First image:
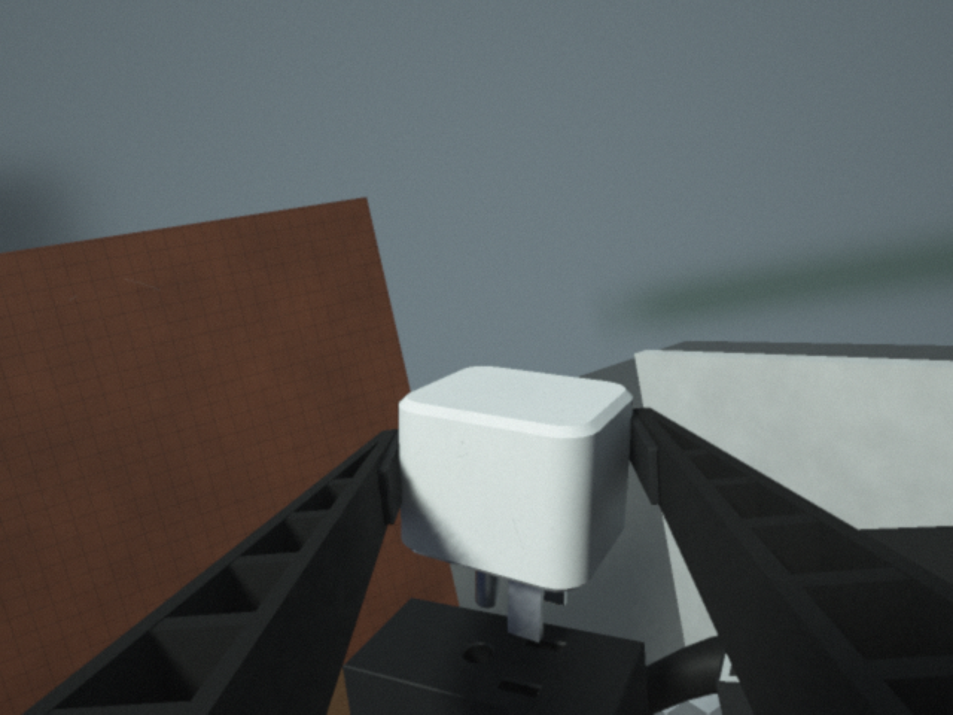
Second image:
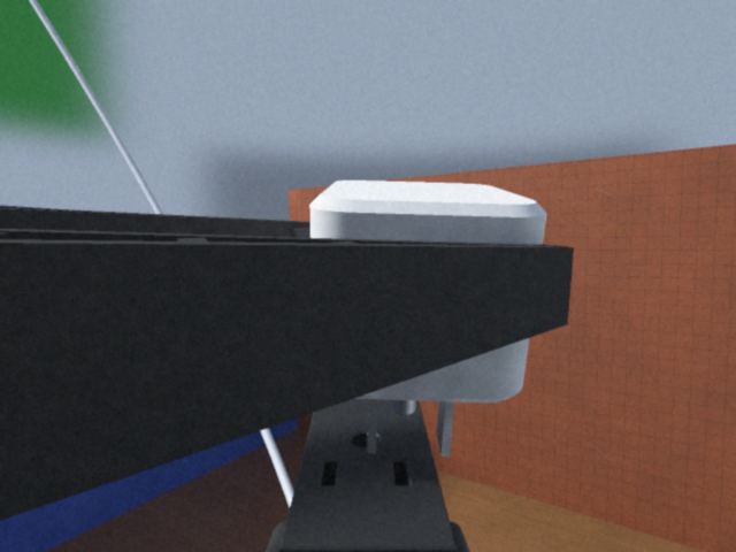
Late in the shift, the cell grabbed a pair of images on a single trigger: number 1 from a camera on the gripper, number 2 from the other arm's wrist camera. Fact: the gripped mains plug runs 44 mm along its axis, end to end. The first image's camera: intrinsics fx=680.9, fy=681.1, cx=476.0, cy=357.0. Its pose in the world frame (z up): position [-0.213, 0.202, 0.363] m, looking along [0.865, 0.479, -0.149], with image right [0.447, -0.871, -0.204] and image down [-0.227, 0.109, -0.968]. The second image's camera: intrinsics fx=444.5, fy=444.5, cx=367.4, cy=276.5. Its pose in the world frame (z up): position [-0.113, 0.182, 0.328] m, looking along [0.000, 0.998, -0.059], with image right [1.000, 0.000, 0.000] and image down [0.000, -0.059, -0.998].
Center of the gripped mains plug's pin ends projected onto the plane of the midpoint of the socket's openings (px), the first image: [516, 633]
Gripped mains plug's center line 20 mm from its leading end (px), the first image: [515, 516]
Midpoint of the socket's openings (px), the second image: [365, 455]
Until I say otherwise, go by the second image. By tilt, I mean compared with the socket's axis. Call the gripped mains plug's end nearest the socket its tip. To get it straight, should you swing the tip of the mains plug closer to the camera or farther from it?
closer
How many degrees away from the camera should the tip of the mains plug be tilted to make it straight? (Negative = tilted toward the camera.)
-6.3°
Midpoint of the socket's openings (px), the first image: [506, 658]
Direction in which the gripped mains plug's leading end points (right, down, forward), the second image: [-0.03, 0.96, 0.28]
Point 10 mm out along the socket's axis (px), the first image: [501, 610]
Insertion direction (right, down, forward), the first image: [0.10, 0.97, 0.20]
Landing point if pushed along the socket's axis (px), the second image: [404, 451]
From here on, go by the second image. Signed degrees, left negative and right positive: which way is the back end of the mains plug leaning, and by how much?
+1.8°
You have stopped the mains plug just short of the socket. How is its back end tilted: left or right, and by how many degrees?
Right, 1.8°
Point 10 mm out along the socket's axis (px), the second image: [365, 405]
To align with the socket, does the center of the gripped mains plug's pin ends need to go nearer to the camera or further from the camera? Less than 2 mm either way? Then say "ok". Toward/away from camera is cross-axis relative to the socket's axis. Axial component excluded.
ok
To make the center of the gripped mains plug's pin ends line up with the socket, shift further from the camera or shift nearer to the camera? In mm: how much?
2 mm nearer
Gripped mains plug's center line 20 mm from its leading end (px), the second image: [411, 329]
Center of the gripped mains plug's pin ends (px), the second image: [405, 427]
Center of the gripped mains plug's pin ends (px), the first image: [513, 611]
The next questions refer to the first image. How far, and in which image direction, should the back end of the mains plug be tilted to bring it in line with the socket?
6.3° to the left
